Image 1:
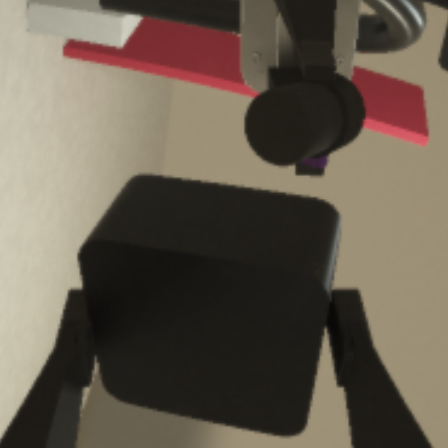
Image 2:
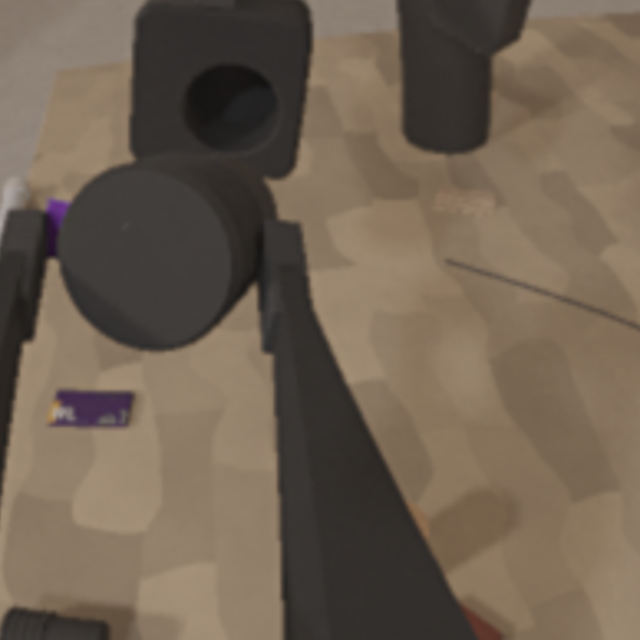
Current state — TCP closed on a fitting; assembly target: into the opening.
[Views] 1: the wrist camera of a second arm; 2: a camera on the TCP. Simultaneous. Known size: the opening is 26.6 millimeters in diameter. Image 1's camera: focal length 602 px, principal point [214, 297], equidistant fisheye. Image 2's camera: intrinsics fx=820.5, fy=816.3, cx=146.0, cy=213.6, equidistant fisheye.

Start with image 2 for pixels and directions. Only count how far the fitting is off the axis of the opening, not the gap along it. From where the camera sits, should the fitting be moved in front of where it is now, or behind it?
behind
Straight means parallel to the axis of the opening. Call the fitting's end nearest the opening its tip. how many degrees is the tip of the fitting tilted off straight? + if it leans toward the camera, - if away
-17.9°
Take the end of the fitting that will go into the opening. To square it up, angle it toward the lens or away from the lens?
Toward the lens
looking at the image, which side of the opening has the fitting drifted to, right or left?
right
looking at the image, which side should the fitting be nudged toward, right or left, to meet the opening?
left
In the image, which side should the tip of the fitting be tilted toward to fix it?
Left
